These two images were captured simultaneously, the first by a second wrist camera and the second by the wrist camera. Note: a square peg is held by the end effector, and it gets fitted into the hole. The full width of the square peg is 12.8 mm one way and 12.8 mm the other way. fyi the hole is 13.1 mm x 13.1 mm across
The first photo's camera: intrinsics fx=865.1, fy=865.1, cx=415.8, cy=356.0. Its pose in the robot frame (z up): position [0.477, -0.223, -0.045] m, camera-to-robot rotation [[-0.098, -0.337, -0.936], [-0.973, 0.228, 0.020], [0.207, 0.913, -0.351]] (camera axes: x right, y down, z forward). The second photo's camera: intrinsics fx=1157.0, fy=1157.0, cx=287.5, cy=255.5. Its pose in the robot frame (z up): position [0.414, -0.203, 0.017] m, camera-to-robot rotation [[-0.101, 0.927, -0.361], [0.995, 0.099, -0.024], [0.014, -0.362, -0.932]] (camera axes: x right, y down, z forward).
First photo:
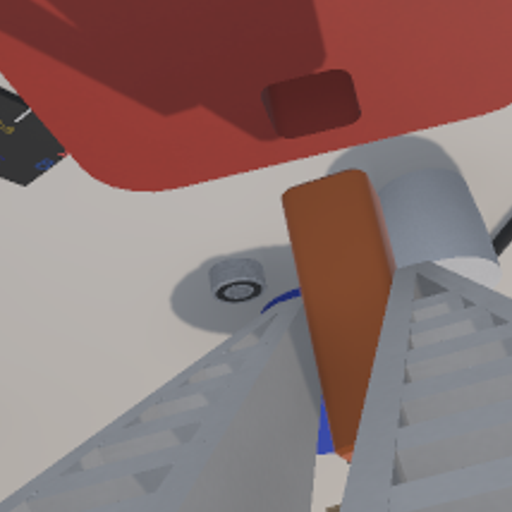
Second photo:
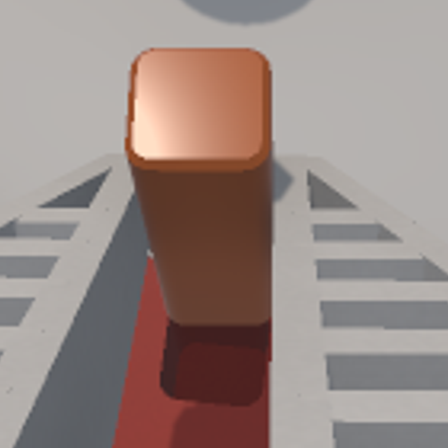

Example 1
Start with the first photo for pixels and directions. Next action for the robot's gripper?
Swing the square peg's back end 3° toward the viewer, pivoting on its tip. Roll it 6° clockwise, as seen from its back end. Shift the square peg 0.0061 m toward the viewer. Then guide it straight in.
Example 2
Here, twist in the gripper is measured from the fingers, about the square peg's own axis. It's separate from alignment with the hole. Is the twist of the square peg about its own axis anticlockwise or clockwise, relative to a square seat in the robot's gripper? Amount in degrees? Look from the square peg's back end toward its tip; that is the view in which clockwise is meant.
0°
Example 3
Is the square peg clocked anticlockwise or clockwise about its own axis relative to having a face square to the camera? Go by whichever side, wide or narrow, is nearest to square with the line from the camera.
anticlockwise
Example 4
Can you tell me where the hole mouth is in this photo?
(312, 105)
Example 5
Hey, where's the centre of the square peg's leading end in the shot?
(330, 195)
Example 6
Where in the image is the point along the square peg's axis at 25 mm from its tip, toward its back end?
(367, 353)
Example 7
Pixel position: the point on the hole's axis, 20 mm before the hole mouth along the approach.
(336, 224)
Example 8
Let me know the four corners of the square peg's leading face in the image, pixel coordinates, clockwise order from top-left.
(281, 189), (358, 165), (376, 201), (306, 222)
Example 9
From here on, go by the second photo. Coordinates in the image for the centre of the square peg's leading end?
(221, 277)
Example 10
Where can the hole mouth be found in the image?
(215, 353)
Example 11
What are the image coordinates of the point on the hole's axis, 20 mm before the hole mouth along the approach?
(207, 301)
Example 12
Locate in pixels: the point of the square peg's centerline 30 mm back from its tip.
(205, 153)
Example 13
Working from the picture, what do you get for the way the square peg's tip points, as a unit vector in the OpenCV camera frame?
[0.00, 0.41, 0.91]
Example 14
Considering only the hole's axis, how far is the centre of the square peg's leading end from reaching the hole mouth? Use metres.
0.0115 m
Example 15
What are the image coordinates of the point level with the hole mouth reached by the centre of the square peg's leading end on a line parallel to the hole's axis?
(224, 308)
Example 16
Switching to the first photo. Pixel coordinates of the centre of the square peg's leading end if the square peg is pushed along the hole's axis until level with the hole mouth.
(317, 130)
